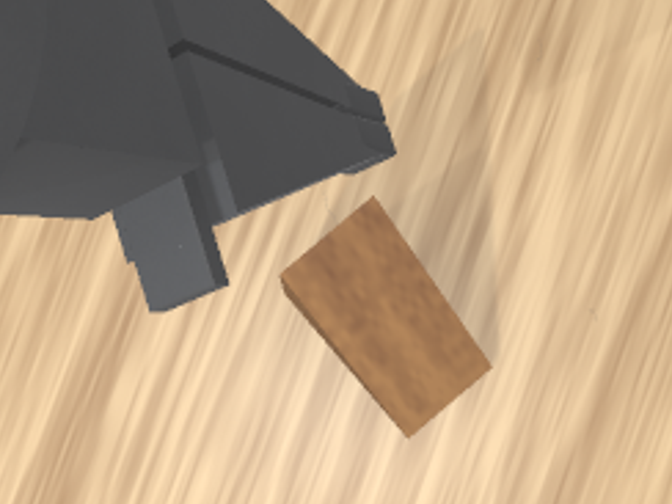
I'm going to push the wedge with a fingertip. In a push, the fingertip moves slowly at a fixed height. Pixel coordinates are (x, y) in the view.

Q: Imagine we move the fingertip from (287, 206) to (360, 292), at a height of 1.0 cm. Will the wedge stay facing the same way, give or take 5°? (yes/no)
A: yes
